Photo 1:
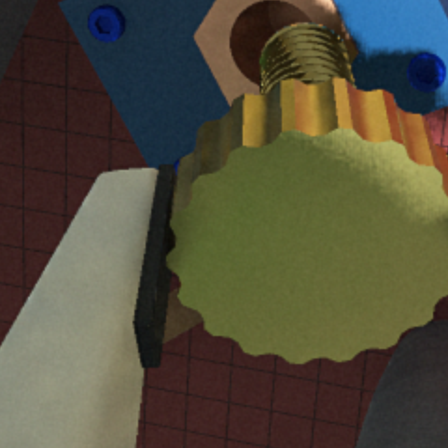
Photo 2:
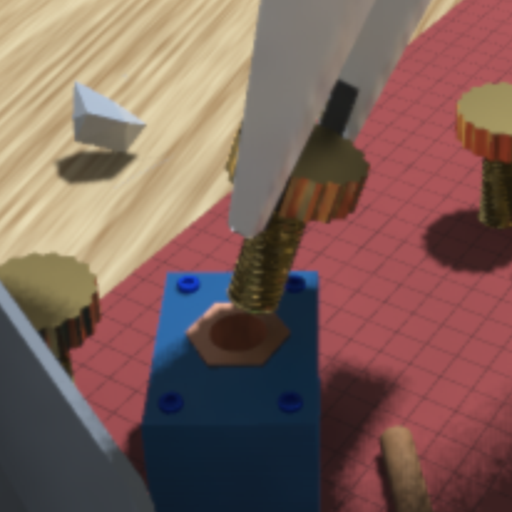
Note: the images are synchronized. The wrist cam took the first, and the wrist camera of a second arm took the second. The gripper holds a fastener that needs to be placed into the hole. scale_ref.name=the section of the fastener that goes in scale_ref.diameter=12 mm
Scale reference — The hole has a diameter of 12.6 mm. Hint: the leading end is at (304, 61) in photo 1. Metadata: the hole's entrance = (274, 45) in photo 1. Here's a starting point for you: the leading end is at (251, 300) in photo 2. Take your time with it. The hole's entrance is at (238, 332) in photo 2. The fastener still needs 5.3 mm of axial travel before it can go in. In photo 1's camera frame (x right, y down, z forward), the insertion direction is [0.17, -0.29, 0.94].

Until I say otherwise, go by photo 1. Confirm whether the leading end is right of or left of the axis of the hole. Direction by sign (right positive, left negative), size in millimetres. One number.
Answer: 5.4
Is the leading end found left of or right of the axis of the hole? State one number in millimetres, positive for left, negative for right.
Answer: -5.4
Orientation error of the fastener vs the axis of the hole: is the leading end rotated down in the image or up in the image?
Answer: up
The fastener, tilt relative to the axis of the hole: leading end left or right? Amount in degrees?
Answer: left, 14 deg
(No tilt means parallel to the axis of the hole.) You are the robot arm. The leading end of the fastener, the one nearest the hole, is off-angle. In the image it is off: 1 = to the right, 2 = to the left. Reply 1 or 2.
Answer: 2
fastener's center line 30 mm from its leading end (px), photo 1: (315, 200)
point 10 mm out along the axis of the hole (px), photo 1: (254, 65)
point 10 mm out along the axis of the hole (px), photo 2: (236, 296)
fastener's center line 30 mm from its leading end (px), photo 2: (292, 183)
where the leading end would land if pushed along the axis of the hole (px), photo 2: (252, 318)
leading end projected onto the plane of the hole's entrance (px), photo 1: (313, 51)
